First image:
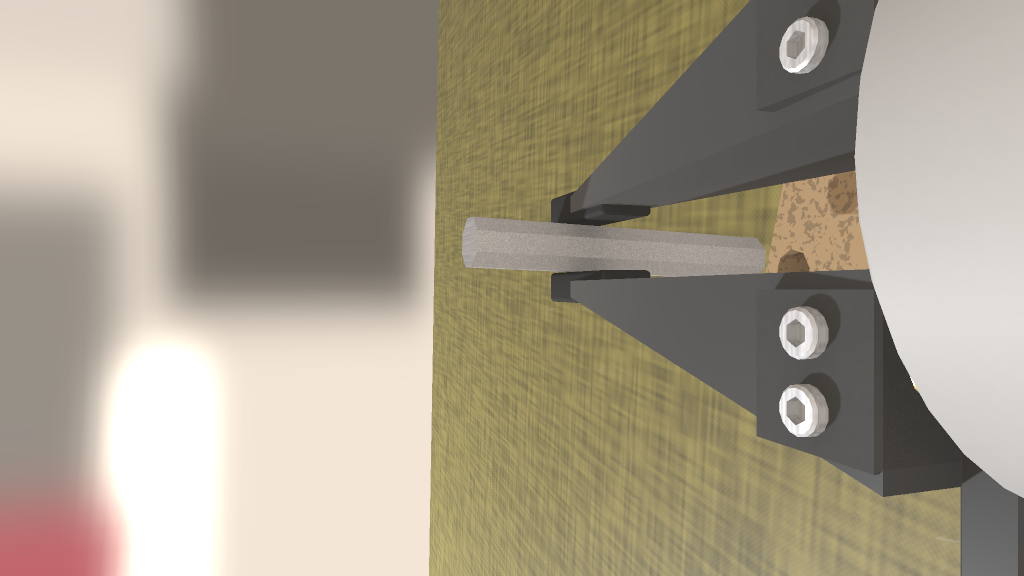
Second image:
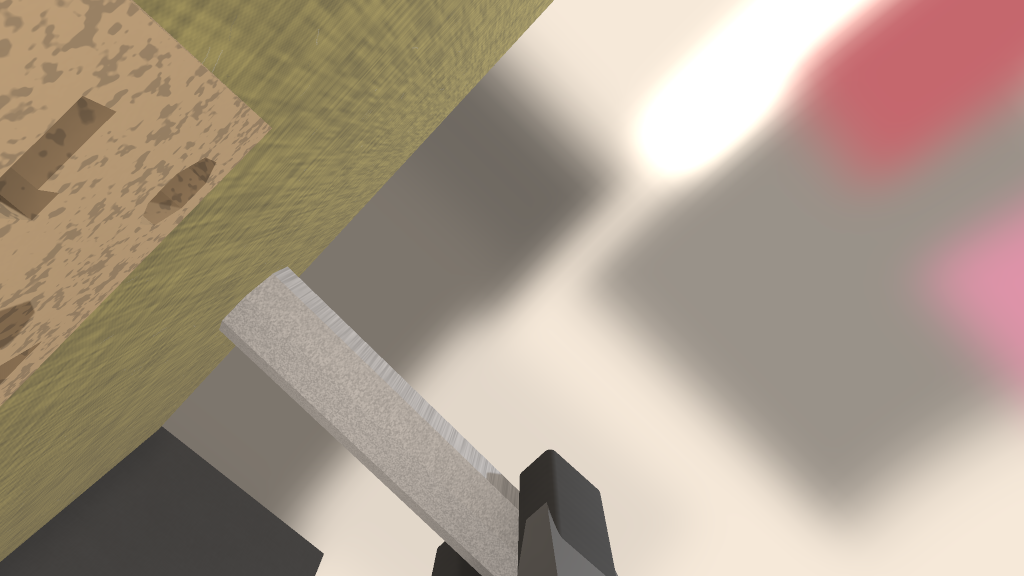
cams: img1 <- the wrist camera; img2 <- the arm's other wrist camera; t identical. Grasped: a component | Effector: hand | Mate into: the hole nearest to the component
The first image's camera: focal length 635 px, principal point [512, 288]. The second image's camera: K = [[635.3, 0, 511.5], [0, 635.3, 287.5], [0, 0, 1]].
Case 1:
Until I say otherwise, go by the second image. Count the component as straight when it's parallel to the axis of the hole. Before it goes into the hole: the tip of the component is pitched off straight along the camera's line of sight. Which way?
Away from the lens
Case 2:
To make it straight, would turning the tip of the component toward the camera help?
Yes
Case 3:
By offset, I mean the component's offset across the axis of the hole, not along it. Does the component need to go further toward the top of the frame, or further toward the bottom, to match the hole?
Further toward the top
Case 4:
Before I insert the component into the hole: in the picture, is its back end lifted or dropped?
Dropped
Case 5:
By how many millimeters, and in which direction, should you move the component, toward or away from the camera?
1 mm away from the camera
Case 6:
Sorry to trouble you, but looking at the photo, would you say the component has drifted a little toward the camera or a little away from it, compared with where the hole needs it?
toward
